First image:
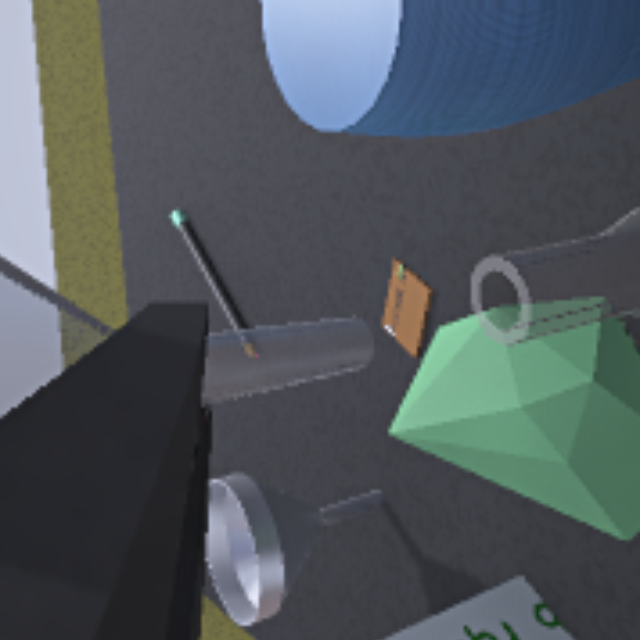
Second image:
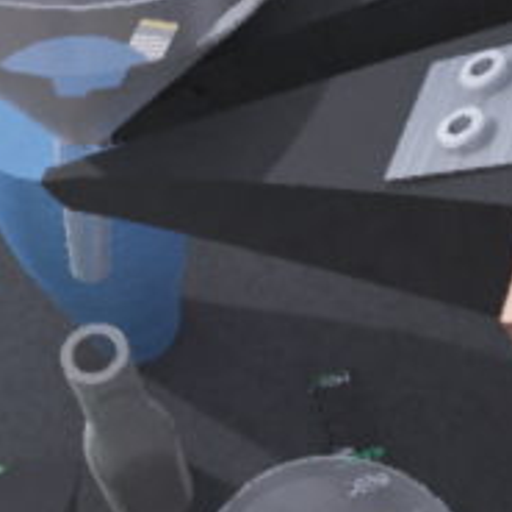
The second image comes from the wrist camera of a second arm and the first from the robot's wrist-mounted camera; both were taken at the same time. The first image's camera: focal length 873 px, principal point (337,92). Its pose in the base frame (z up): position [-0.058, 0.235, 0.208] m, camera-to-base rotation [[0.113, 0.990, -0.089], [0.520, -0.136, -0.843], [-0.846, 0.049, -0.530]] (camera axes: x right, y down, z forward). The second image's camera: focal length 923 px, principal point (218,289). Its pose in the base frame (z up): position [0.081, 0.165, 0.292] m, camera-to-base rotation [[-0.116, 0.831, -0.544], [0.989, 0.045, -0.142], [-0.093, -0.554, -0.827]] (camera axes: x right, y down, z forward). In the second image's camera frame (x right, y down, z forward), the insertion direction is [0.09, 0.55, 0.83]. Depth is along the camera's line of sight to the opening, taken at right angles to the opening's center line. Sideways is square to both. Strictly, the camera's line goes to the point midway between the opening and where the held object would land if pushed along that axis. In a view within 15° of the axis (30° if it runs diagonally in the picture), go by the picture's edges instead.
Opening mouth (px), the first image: (499,300)
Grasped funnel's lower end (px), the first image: (357,342)
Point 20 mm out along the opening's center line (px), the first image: (417,319)
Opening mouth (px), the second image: (94,353)
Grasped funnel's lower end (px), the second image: (90,267)
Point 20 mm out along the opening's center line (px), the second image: (77,310)
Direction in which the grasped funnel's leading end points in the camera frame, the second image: [-0.07, 0.61, 0.79]
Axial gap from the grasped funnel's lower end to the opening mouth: 37.9 mm
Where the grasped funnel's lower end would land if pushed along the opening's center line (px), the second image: (121,354)
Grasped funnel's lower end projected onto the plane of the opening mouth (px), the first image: (524,302)
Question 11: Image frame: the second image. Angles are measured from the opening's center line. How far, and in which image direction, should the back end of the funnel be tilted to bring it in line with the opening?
10° to the left
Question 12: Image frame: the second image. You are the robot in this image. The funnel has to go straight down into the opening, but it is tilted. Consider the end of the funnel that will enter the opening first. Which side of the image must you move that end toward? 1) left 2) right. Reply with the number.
2
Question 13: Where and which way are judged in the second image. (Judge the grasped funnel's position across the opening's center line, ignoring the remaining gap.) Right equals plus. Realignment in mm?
-6.3 mm
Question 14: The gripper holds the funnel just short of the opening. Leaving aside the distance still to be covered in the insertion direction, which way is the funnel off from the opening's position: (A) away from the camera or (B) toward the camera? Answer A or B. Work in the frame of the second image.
B
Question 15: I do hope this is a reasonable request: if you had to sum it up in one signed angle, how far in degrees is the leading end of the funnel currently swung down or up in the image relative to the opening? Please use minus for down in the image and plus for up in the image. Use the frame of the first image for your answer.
-3°
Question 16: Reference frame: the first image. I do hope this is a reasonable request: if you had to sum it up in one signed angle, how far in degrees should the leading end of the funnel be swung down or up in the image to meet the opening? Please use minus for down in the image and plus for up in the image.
+3°
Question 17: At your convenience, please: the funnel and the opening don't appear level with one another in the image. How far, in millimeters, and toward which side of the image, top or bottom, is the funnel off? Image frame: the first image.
Toward the bottom, 1.5 mm
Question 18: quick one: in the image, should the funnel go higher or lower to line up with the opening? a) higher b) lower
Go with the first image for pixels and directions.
a
